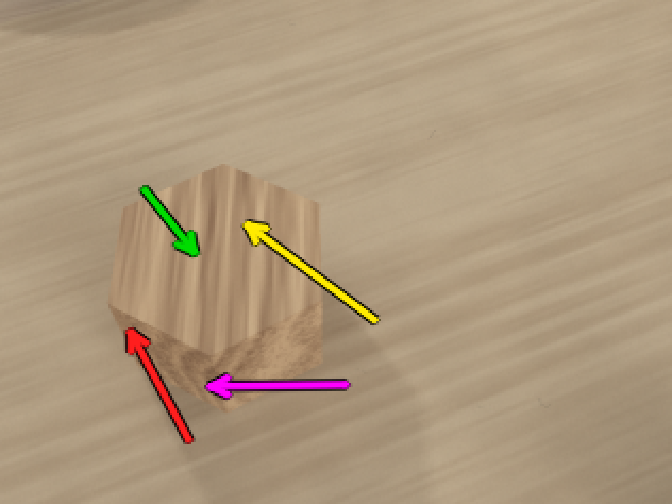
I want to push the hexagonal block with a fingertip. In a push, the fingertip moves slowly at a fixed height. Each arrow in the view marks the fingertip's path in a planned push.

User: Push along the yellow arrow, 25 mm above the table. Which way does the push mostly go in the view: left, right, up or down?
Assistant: left

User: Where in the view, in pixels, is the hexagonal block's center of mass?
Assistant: (225, 288)

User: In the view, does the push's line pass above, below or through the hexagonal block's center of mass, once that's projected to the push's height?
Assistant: Above it

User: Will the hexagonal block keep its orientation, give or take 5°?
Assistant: No.
